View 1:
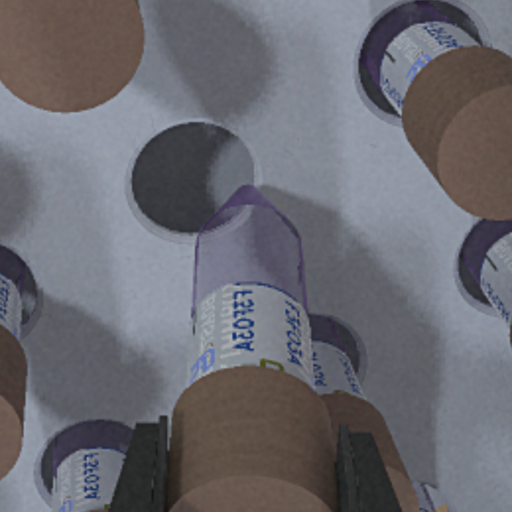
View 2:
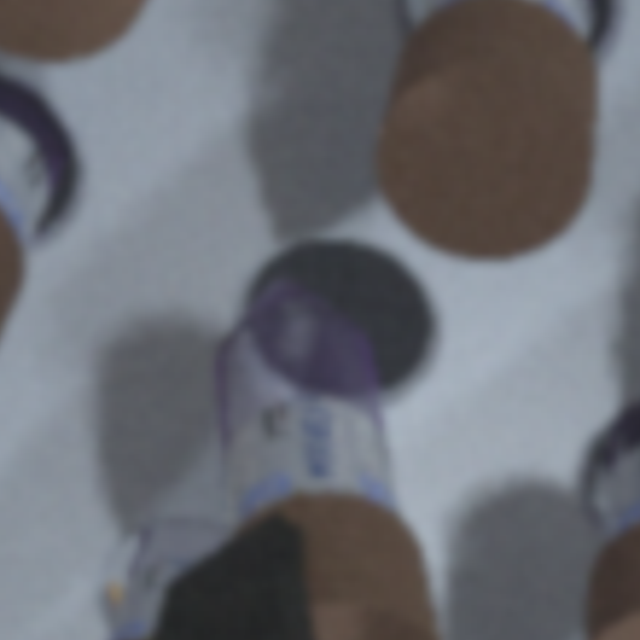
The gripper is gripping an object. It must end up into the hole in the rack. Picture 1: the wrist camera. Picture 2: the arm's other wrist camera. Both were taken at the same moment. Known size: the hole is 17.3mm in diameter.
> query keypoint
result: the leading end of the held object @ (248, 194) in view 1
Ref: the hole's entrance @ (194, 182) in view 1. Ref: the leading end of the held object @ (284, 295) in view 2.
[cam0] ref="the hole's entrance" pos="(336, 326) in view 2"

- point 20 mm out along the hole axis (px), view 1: (212, 254)
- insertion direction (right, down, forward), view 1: [-0.08, -0.33, 0.94]
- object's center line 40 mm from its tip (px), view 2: (319, 569)
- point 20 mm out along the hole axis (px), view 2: (308, 445)
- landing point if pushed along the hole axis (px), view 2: (290, 271)
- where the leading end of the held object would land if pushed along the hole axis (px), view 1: (243, 180)
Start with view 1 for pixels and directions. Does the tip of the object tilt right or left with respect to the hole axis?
right
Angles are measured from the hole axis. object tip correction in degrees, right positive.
-10
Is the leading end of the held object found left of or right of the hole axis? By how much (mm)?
right, 6.5 mm
